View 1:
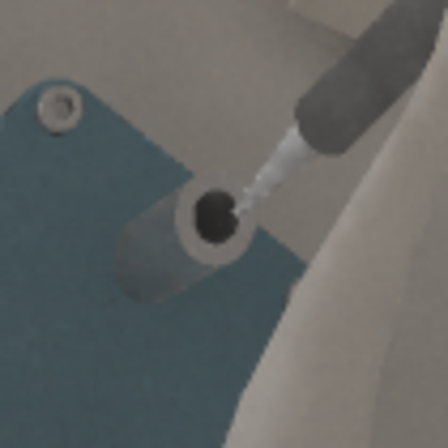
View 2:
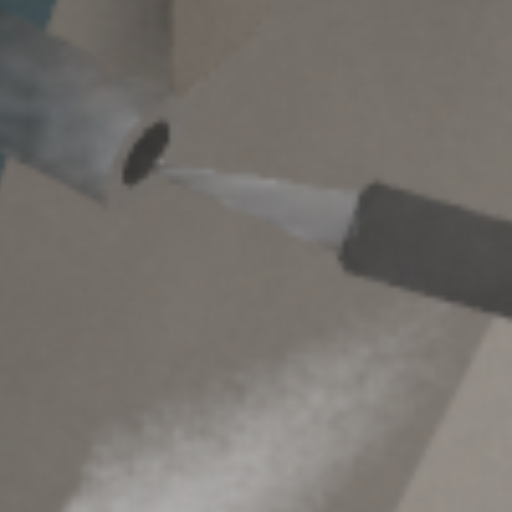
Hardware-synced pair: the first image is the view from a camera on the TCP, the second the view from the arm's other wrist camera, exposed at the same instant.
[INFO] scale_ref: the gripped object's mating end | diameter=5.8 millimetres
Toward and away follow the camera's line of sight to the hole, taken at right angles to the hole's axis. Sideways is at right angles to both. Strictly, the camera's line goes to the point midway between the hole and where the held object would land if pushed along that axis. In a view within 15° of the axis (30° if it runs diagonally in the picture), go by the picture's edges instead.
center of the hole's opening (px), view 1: [216, 216]
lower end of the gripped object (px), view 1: [236, 212]
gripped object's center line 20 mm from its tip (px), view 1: [323, 123]
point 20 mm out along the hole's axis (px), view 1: [287, 171]
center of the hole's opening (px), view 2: [146, 153]
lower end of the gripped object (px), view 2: [155, 167]
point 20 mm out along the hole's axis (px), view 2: [330, 247]
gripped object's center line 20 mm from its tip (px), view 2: [361, 227]
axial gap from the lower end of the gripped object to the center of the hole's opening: 0.3 mm
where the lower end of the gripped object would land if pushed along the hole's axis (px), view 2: [152, 166]
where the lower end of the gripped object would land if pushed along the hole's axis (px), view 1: [235, 213]
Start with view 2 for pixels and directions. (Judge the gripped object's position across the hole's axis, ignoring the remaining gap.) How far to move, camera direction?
2.6 mm toward the camera.
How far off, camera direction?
2.6 mm too far from the camera.
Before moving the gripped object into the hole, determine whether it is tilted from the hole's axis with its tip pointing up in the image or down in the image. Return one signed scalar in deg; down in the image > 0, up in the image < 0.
11
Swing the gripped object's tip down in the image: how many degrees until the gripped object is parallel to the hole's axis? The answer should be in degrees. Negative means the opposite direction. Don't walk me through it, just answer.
-11
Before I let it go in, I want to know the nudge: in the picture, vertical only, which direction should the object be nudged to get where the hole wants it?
Up
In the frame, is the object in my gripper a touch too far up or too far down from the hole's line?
down
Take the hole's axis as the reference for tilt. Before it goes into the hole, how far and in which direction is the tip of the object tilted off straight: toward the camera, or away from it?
15° toward the camera
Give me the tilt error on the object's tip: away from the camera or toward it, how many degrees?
Toward the camera, 15°
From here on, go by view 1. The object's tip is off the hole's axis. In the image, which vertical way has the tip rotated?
Down
